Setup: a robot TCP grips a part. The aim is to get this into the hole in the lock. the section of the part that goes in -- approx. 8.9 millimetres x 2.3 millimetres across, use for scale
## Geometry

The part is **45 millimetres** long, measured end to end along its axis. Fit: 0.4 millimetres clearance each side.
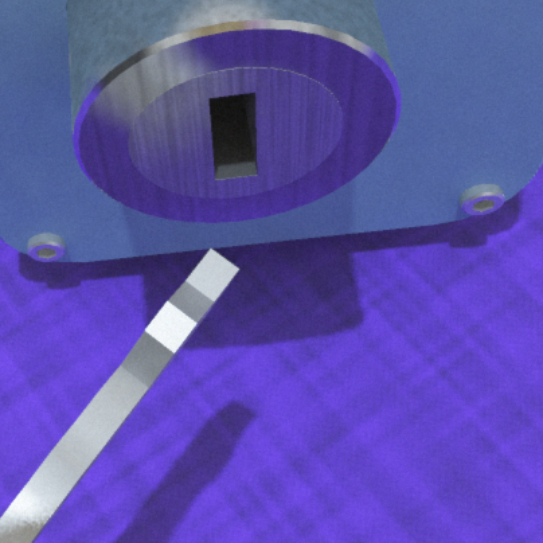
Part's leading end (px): (222, 263)
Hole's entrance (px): (234, 138)
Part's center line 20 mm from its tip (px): (42, 497)
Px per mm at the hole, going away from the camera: 8.6
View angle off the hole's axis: 53°
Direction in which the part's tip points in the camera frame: [0.63, -0.73, 0.25]
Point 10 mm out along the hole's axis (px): (254, 261)
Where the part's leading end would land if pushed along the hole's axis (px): (210, 178)
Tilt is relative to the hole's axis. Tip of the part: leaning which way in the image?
Right
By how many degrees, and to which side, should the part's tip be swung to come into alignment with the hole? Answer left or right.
42 degrees, left
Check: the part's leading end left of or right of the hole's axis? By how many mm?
Left, 2 mm
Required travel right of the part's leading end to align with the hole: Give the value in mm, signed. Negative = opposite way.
2
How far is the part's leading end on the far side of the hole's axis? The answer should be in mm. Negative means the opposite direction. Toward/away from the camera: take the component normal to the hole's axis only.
4
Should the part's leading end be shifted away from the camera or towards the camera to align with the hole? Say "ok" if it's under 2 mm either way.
Towards
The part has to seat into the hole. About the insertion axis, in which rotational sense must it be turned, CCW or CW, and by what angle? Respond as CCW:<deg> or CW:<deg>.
CCW:15
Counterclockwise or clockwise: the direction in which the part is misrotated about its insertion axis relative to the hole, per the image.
clockwise
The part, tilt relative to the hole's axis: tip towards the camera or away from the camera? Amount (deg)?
Towards, 4°
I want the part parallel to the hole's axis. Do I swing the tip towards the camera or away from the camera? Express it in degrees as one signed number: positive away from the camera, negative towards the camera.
4
